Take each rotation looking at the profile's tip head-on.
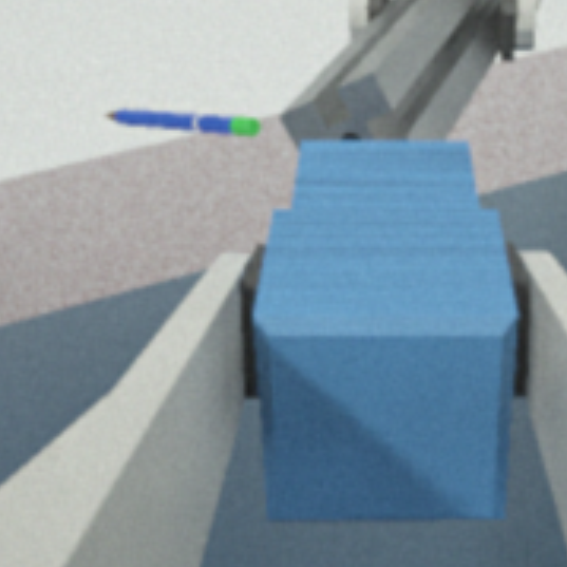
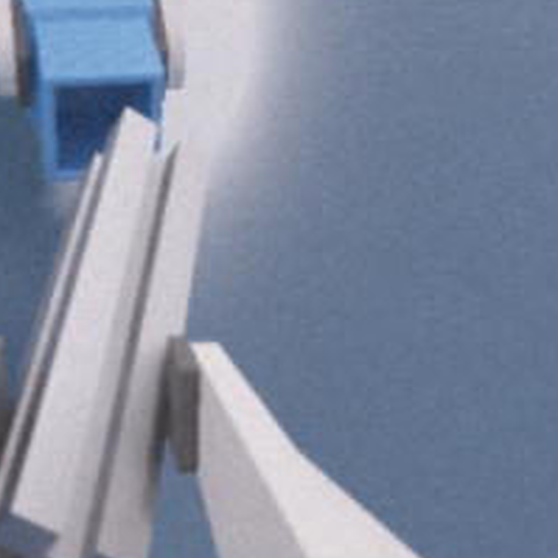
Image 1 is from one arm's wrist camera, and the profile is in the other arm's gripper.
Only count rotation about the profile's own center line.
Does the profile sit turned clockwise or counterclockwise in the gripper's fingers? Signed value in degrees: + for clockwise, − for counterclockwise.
-29
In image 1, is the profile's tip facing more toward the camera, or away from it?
Toward
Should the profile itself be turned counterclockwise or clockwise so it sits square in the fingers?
Clockwise
